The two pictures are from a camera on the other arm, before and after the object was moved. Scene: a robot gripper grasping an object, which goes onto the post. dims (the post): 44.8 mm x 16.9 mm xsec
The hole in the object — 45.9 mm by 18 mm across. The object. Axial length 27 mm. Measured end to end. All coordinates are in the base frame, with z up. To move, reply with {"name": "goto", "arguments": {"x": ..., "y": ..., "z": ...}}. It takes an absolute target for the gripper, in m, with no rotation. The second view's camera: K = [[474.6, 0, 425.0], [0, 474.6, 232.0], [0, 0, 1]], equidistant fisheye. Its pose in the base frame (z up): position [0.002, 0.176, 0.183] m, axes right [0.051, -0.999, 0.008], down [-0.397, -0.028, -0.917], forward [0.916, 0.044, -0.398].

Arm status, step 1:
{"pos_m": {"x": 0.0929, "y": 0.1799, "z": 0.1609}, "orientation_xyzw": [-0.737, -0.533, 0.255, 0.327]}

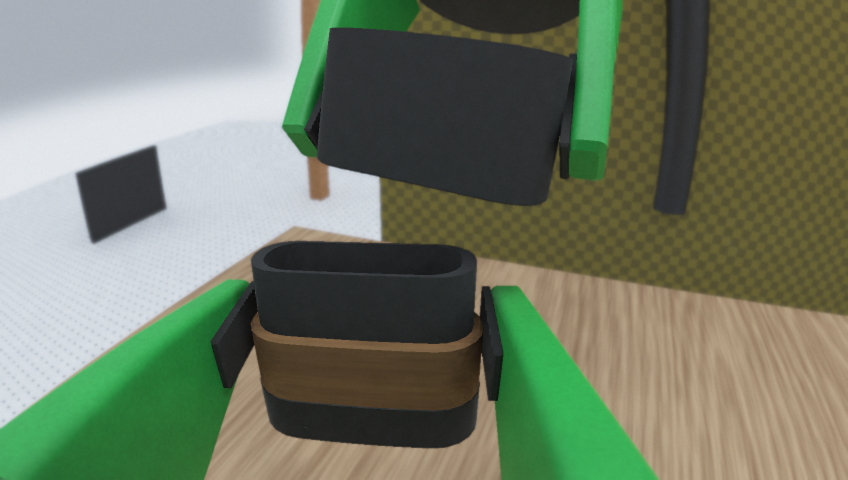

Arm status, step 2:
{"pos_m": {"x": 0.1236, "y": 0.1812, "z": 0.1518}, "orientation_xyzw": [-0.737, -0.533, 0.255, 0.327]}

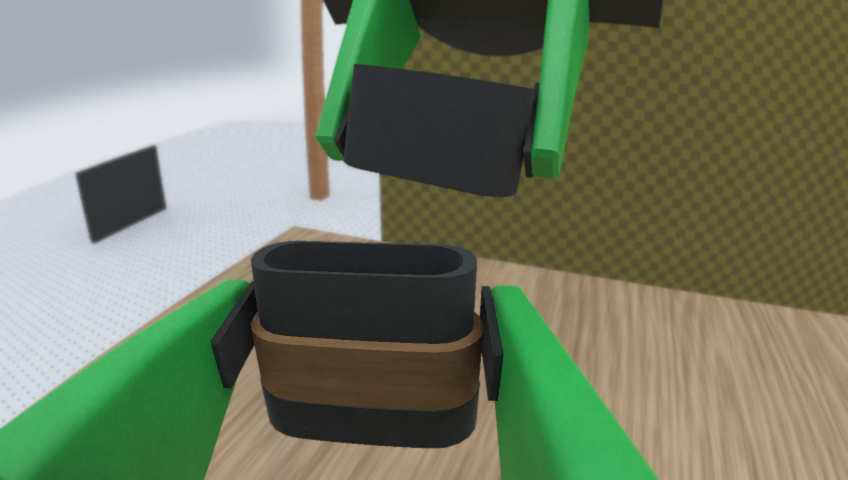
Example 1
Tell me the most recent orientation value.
[-0.737, -0.533, 0.255, 0.327]
